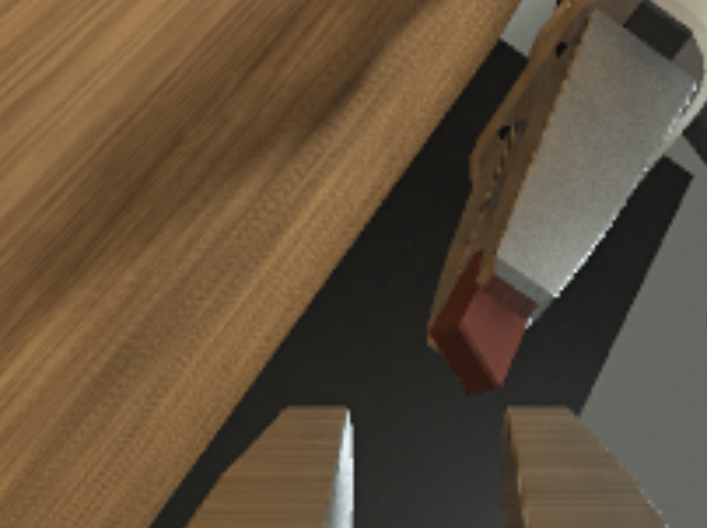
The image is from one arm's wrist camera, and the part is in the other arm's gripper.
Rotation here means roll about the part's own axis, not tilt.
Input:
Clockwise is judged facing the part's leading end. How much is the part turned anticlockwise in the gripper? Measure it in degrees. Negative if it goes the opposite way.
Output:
-28

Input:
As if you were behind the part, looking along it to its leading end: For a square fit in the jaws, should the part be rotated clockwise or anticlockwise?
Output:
Clockwise
